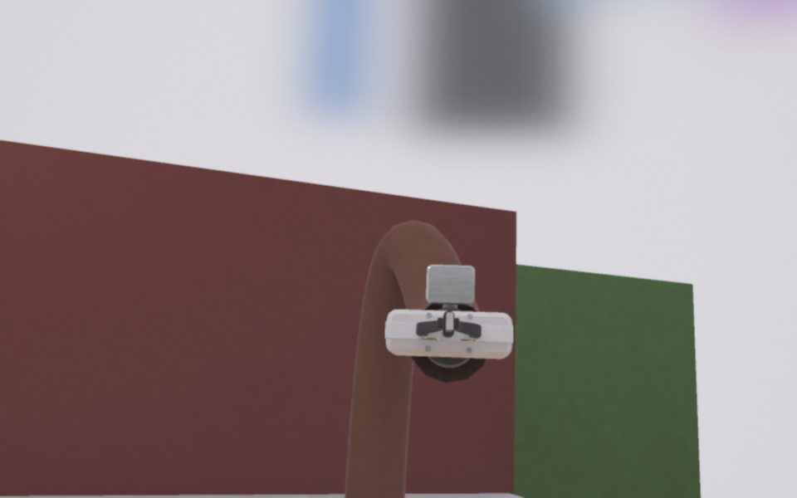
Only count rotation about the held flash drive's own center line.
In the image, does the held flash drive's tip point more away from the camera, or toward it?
Toward
